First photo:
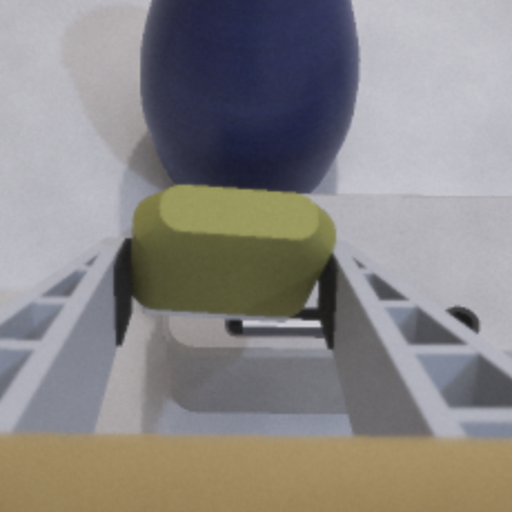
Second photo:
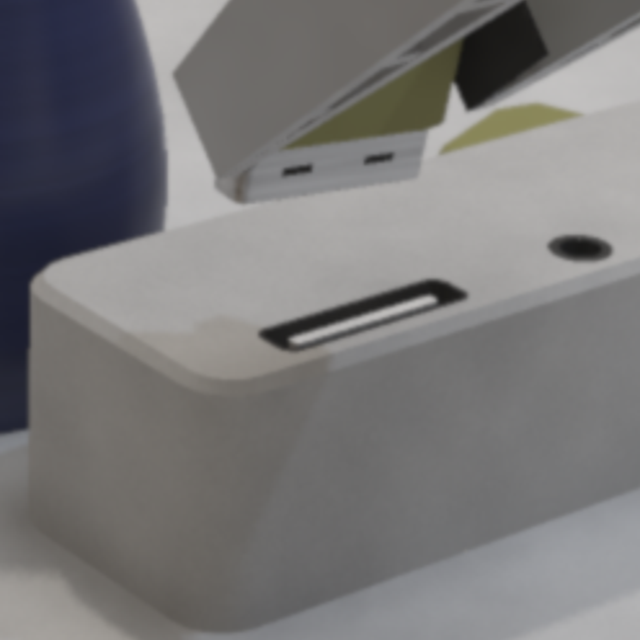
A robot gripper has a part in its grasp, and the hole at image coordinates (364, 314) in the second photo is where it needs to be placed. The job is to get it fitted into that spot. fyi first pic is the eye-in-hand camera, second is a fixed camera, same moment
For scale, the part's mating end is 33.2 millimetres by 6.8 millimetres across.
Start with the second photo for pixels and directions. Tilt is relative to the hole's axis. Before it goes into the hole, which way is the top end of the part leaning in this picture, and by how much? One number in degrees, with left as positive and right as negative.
-8°

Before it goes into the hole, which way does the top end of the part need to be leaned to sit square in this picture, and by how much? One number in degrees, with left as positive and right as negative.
8°

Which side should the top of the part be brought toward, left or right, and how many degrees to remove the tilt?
Left, 8°

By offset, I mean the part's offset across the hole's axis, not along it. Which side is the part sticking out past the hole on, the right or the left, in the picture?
left

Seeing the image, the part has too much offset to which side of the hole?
The left

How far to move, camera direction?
22.0 mm away from the camera.
